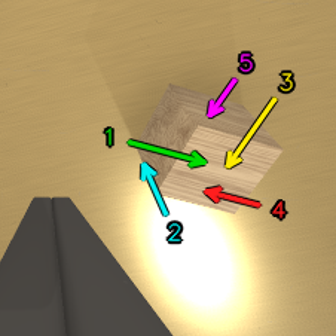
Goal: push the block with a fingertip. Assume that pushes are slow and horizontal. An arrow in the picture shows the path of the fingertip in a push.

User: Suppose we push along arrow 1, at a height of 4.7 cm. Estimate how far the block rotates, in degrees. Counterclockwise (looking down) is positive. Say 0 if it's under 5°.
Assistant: 0

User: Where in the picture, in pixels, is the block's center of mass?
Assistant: [201, 147]

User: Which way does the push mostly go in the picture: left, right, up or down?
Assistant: right

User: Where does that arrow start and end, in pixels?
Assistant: From [129, 142] to [203, 162]
